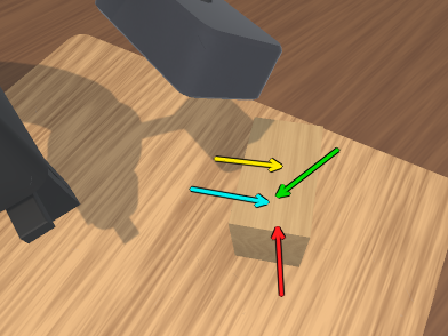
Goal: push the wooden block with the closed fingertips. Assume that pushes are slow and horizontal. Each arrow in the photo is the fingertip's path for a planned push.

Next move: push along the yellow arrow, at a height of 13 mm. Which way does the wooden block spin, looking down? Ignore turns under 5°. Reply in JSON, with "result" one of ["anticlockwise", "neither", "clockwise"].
{"result": "clockwise"}
